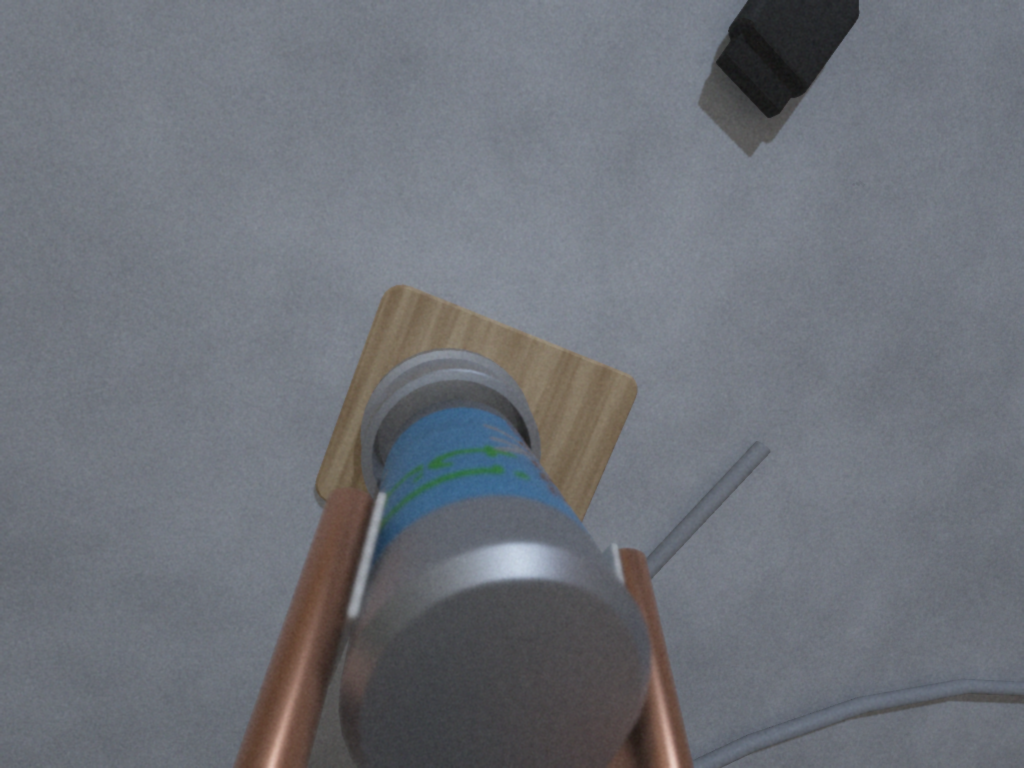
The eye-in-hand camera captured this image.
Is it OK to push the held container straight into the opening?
Yes. It's lined up and straight, so guide it straight in.
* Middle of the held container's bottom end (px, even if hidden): (456, 464)
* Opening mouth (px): (454, 457)
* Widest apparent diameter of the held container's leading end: 120 px
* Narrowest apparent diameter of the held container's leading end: 111 px
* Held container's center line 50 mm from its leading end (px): (487, 607)
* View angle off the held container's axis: 21°
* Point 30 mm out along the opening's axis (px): (466, 519)
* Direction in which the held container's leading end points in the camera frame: [-0.19, -0.19, 0.96]
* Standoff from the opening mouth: 1.2 mm
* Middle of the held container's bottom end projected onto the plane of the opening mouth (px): (456, 462)
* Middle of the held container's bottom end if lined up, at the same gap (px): (454, 459)
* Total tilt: 0°
